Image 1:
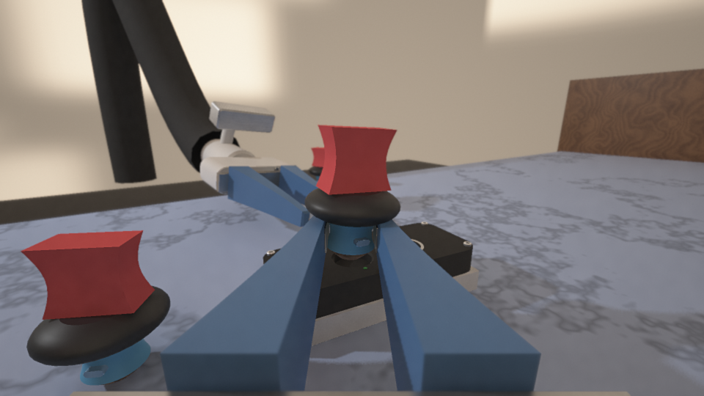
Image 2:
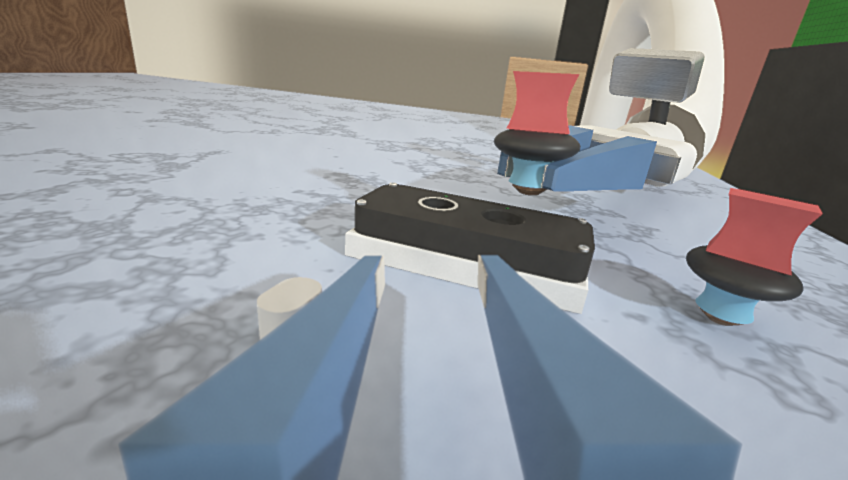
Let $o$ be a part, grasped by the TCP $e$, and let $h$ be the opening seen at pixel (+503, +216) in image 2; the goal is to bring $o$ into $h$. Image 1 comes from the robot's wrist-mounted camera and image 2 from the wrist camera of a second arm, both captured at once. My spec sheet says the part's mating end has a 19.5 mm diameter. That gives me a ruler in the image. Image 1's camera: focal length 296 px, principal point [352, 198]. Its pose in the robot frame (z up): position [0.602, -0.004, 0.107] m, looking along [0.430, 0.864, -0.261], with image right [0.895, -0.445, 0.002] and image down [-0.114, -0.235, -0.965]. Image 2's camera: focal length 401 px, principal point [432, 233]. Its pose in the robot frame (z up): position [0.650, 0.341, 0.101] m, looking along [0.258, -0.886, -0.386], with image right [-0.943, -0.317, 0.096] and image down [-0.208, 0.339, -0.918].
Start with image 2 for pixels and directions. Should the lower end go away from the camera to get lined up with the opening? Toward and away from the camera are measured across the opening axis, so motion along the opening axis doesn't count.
no

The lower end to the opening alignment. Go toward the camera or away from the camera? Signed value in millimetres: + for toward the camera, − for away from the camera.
15.6

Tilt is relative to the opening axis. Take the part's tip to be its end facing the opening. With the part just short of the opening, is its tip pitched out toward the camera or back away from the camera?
Out toward the camera
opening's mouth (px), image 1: [352, 257]
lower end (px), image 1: [349, 254]
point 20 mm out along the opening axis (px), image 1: [352, 224]
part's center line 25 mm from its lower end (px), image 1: [352, 207]
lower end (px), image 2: [529, 193]
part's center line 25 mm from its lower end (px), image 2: [535, 147]
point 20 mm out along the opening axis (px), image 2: [509, 180]
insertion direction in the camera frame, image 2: [-0.10, 0.92, 0.39]
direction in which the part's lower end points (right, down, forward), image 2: [-0.06, 0.94, 0.35]
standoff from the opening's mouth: 10.8 mm
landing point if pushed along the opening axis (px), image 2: [525, 211]
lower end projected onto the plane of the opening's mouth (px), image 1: [349, 274]

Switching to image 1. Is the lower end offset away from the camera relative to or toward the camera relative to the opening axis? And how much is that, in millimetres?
toward, 19.2 mm

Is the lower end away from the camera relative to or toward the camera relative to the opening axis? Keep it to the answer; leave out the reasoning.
toward
